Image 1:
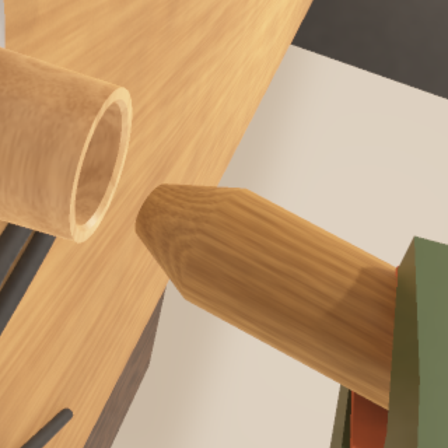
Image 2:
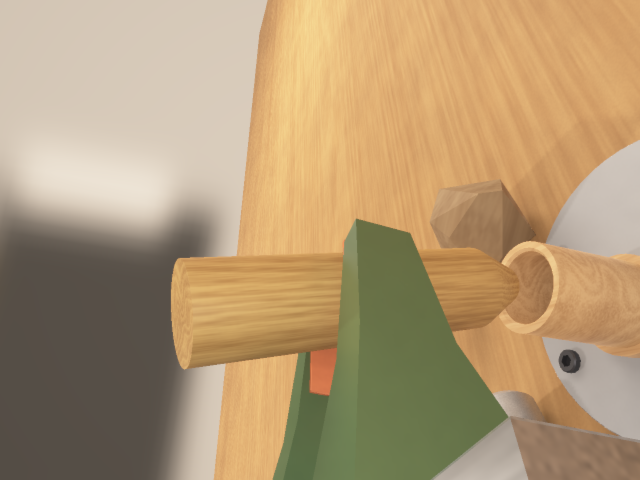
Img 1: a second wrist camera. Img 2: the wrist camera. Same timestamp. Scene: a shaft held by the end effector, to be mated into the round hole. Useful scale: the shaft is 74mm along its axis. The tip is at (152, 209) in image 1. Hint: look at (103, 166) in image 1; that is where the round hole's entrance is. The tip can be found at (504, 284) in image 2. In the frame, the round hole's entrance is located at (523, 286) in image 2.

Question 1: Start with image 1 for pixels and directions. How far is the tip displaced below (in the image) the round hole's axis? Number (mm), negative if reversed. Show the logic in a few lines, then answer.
Tip at (152, 209), round hole at (103, 166)
Gap along the axis ≈ 8.5 mm
Pushed straight in, it lands at (93, 191)
Its miss has a component of 27.3 px toward the bottom of the picture
Scale that way ≈ 7.03 px/mm
Offset = 27.3 / 7.03 = 3.9 mm
Answer: 3.9

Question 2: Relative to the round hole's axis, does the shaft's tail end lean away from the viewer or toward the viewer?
toward

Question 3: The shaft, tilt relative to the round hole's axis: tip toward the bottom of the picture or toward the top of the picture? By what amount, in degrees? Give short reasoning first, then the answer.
Tip at (152, 209)
30 mm back along its center line: (336, 308)
If it were straight, that would be at (351, 270)
The difference has a component of 38.1 px toward the bottom of the picture
At about 6.89 px/mm, that's 38.1 / 6.89 = 5.5 mm
Its tail end leans asin(5.5 / 30) = 11° that way, so its tip points toward the top of the picture
Answer: 11° up

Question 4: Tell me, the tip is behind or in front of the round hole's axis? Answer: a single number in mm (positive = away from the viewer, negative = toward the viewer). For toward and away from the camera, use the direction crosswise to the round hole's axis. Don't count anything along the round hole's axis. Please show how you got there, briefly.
Image 1: tip at (152, 209), round hole at (103, 166)
Image 2: tip at (504, 284), round hole at (523, 286)
Let g be the gap along the axis, d the offset away from image 1's camera, and s the offset downward in image 1
s ≈ 3.9 mm
In image 1 it looks 8.0 mm out along the axis: 0.97 g + 0.25 d = 8.0
In image 2 it looks 0.3 mm across the axis (down is positive): -0.99 d - 0.11 s = 0.3
Solving: g = 8.4 mm, d = -0.7 mm
Answer: -0.7
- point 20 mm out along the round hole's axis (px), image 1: (239, 208)
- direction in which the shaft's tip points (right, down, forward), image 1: [-0.88, -0.47, 0.07]
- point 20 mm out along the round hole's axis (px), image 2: (452, 274)
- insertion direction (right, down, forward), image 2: [0.95, 0.18, 0.26]
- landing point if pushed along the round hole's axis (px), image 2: (534, 290)

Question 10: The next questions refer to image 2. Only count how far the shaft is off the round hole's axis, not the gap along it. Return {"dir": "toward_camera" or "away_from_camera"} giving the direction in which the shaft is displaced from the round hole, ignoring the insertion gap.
{"dir": "toward_camera"}

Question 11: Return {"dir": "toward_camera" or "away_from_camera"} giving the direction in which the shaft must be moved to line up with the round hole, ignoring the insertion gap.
{"dir": "away_from_camera"}
